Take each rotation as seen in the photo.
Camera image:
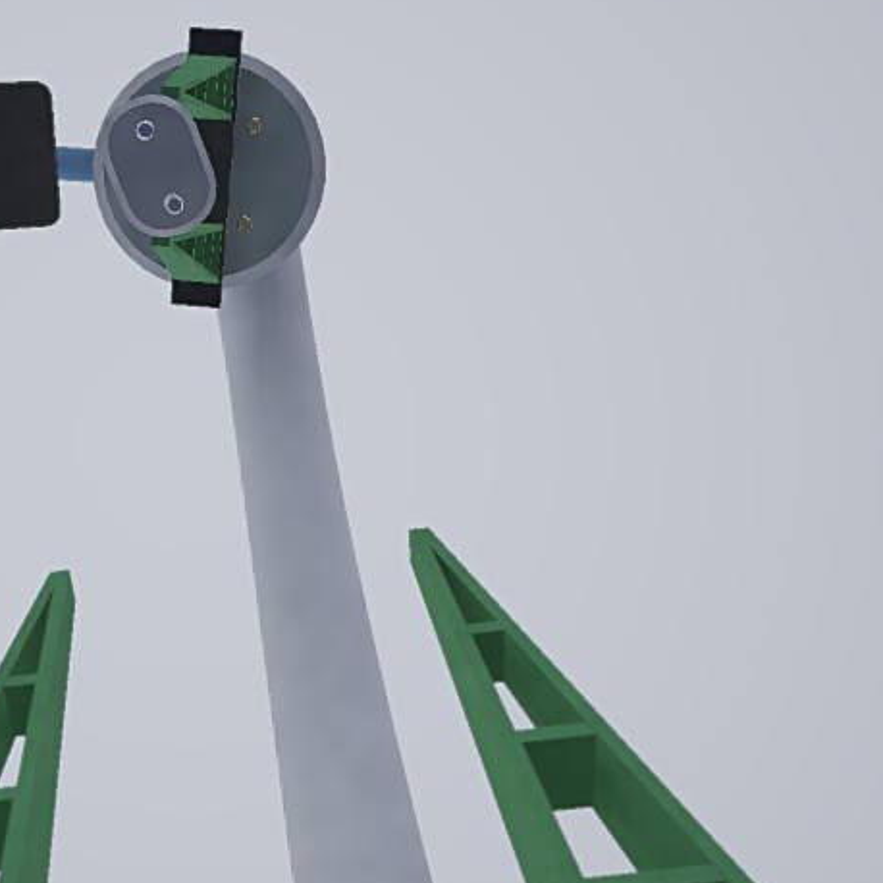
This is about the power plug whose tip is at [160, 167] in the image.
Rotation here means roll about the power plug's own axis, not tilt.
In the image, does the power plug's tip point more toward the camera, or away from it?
Toward

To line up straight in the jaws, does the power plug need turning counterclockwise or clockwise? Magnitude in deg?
26 degrees clockwise
